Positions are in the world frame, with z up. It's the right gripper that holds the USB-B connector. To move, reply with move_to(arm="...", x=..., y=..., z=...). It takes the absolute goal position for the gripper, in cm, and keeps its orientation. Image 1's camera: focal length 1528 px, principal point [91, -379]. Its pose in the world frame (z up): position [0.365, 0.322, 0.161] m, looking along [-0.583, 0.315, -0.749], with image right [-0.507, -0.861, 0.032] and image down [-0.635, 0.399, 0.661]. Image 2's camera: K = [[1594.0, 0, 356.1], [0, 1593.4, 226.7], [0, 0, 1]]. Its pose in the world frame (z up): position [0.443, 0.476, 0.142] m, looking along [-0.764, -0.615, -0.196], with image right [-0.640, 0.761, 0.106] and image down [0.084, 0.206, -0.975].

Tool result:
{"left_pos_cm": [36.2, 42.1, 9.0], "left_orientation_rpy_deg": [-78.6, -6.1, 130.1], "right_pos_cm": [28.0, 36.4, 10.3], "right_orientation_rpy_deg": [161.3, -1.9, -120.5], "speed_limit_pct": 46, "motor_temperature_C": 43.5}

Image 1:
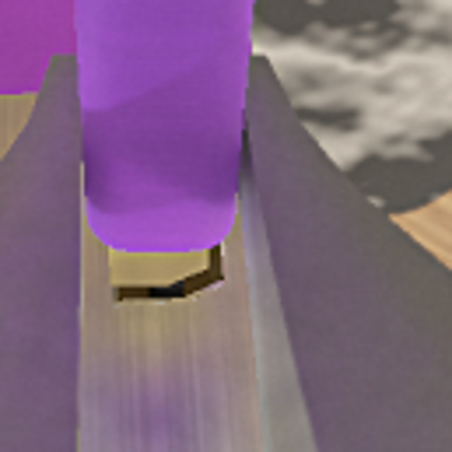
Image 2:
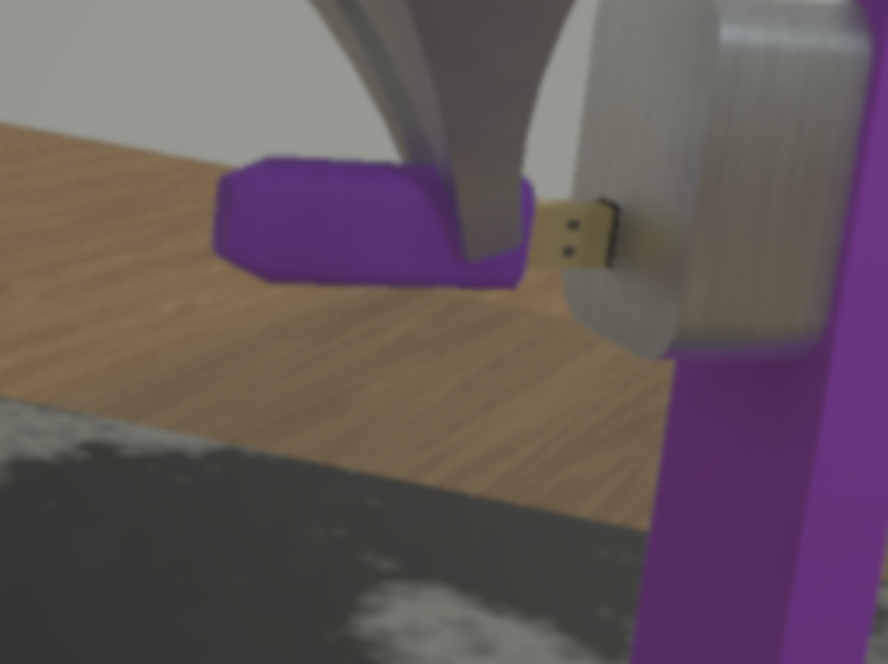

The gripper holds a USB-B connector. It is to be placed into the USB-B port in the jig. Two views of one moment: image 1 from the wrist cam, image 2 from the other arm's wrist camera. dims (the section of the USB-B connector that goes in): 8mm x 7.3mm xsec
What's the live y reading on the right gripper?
36.4 cm
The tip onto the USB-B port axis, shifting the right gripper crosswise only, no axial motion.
move_to(arm="right", x=28.0, y=36.3, z=10.3)
